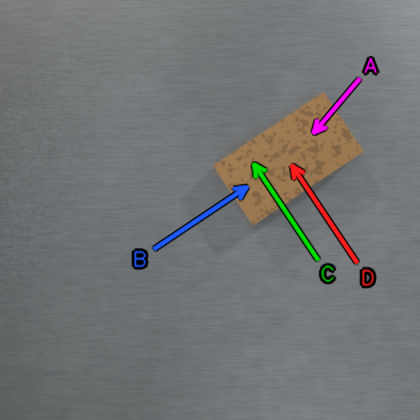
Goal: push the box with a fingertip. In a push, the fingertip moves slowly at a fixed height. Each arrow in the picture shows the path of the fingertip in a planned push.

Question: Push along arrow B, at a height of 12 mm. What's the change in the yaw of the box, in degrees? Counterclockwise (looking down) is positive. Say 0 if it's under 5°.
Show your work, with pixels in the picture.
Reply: The push goes from (155, 248) to (246, 187).
In the picture, it goes mostly right.
The center of mass is at (287, 159).
The push's line passes through the center of mass.
Pushing right, through the center of mass, slides it with almost no turn.
Answer: 0
